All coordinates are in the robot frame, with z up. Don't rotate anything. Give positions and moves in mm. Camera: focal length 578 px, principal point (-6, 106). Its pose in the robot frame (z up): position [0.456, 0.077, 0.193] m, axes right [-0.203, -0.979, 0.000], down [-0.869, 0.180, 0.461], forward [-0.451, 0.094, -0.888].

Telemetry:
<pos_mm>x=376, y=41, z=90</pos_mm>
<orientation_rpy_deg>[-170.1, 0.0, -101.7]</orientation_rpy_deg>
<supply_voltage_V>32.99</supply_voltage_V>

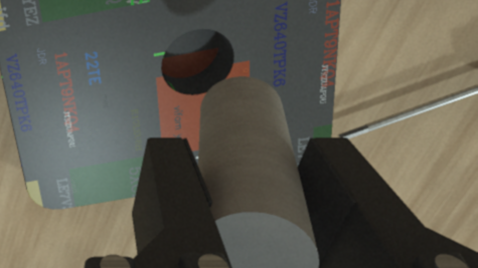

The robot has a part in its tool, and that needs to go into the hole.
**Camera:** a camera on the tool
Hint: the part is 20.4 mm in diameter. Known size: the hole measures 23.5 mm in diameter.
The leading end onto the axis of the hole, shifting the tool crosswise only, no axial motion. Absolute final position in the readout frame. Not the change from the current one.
x=375, y=41, z=90
